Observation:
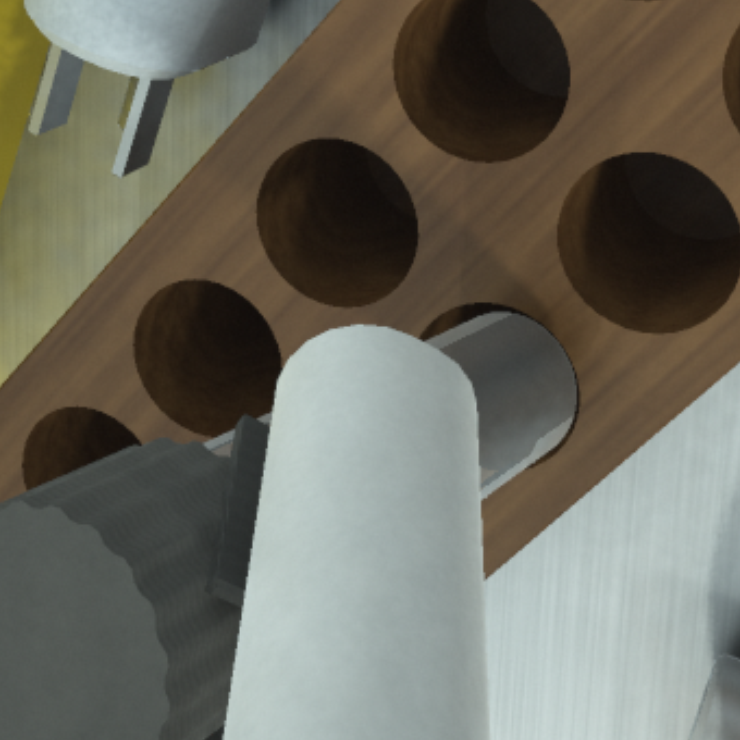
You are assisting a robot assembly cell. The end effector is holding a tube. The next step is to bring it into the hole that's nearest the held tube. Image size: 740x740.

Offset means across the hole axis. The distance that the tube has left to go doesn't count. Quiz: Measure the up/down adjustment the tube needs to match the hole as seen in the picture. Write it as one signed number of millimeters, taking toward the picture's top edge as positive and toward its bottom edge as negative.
-2 mm

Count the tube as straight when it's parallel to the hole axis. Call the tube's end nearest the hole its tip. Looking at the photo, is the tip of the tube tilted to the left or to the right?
To the right.

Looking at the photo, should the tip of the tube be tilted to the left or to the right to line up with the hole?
To the left.

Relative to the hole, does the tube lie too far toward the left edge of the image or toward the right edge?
It lies too far toward the right edge.

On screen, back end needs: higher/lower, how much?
Lower, 8°

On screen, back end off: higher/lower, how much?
Higher, 8°

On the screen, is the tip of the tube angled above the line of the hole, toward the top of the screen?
No
